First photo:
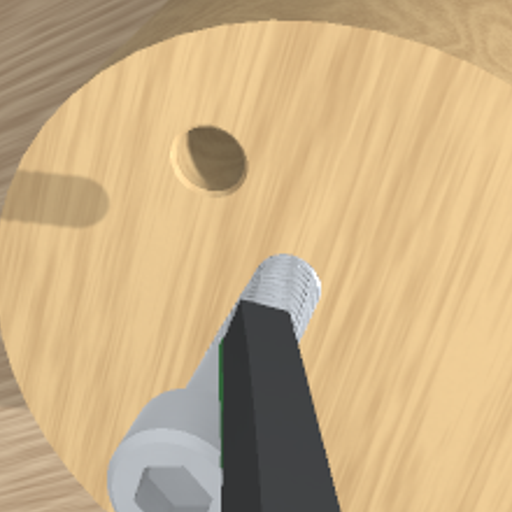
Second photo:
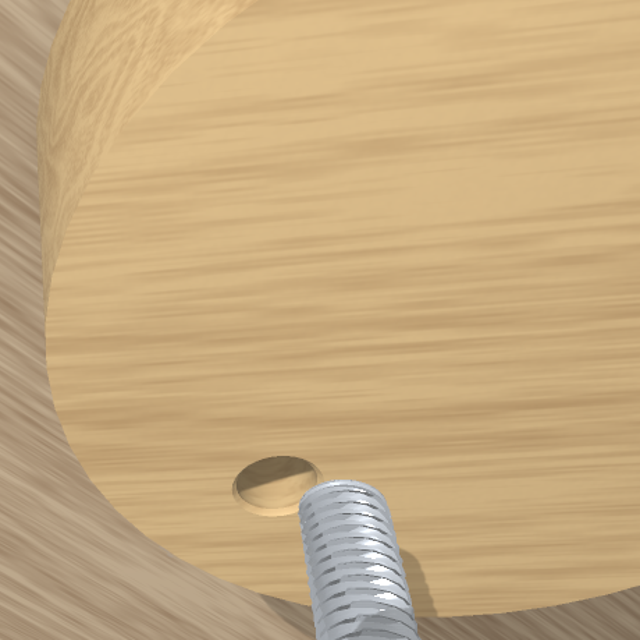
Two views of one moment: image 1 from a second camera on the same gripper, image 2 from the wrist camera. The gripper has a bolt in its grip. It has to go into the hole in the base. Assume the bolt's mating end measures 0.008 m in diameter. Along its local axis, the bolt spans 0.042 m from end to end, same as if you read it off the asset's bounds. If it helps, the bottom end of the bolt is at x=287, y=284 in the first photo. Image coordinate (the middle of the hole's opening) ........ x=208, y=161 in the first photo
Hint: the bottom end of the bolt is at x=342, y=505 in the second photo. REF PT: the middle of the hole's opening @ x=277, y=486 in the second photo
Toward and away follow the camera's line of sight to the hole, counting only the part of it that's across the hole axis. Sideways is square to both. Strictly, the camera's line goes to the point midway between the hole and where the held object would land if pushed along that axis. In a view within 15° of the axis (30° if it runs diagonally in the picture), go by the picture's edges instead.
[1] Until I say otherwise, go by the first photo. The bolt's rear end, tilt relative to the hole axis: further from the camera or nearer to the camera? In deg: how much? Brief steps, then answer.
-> Tip at x=287, y=284
30 mm back along its center line: x=213, y=423
If it were straight, that would be at x=203, y=452
The difference has a component of 28.2 px nearer to the camera
At about 8.11 px/mm, that's 28.2 / 8.11 = 3.5 mm
Its rear end leans asin(3.5 / 30) = 7° that way, so its tip points further from the camera
Answer: 7° nearer
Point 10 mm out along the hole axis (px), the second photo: x=298, y=559
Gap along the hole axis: 15.9 mm
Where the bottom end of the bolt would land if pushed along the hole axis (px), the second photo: x=300, y=387
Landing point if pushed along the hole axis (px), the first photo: x=321, y=217
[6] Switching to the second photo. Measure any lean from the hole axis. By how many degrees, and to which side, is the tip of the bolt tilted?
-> 7° to the right
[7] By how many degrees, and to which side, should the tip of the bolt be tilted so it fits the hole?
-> 7° to the left
